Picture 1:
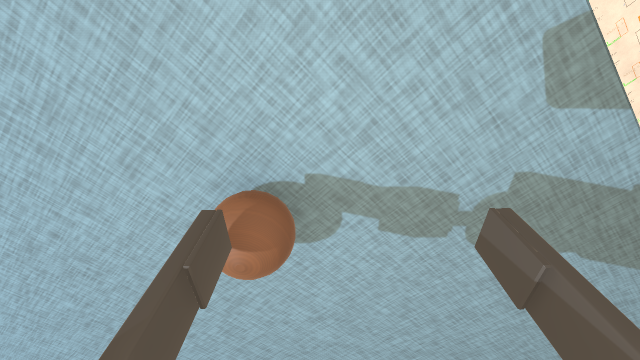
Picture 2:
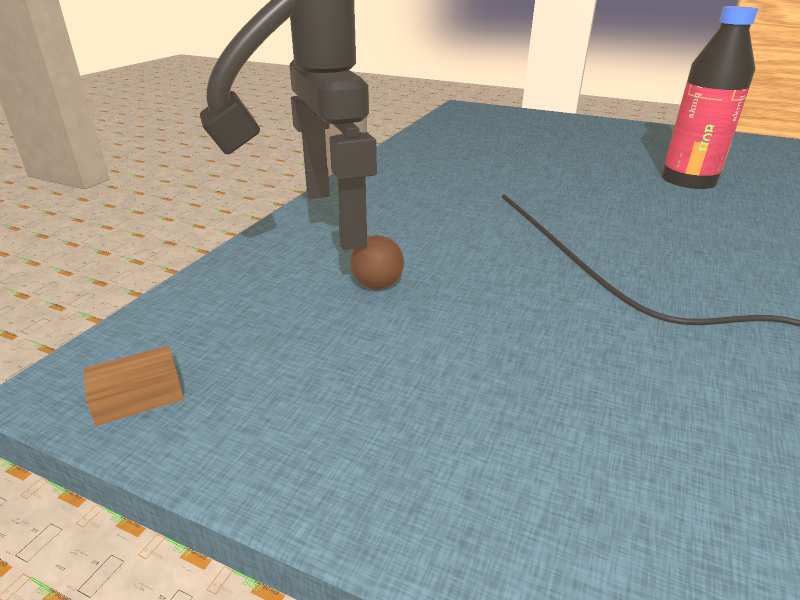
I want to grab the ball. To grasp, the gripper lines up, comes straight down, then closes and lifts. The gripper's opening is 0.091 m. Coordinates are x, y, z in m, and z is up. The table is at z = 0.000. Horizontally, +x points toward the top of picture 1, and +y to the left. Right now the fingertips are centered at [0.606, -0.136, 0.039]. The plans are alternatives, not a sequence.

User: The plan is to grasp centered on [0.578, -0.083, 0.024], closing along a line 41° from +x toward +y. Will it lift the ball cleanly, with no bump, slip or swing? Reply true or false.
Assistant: true

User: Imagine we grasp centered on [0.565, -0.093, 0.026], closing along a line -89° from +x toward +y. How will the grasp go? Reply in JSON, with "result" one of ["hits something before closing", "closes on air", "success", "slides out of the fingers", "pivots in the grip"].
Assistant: {"result": "slides out of the fingers"}

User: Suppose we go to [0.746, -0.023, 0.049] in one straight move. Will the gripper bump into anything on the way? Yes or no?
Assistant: No

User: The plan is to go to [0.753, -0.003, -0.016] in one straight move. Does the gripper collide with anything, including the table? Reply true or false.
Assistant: true

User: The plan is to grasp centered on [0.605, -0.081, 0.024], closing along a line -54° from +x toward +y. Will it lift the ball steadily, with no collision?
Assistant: No.

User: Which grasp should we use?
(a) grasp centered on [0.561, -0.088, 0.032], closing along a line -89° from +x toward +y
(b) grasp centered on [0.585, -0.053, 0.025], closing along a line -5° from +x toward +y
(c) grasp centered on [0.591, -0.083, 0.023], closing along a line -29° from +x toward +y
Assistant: (c)
